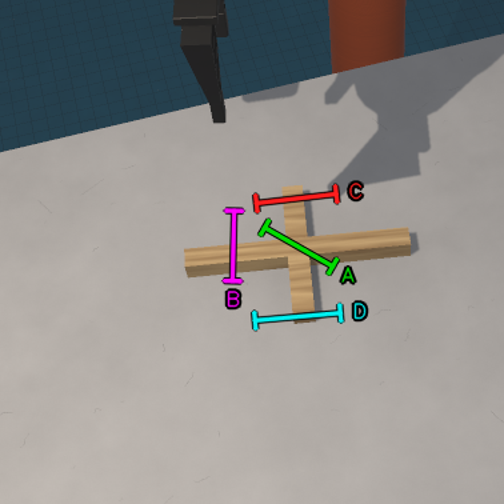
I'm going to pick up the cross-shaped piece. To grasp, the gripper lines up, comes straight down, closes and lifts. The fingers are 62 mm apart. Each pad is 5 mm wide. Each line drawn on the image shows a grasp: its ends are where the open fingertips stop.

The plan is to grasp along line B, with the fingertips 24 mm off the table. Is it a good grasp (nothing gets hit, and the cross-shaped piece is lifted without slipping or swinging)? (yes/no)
no
